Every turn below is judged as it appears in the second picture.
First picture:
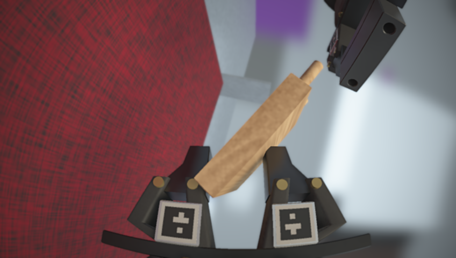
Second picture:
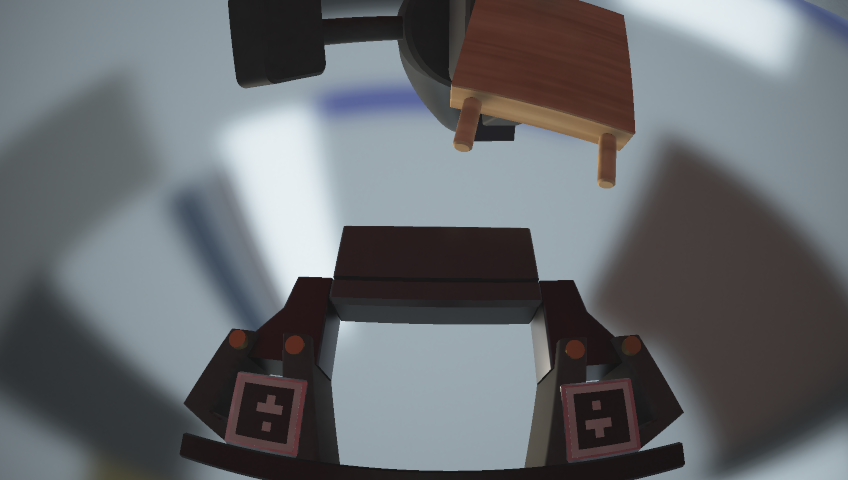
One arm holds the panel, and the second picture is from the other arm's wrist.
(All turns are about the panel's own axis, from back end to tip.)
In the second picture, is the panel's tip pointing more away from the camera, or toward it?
Toward

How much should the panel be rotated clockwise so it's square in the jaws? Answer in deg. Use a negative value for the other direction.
-11.9

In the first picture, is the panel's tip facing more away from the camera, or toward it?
Away
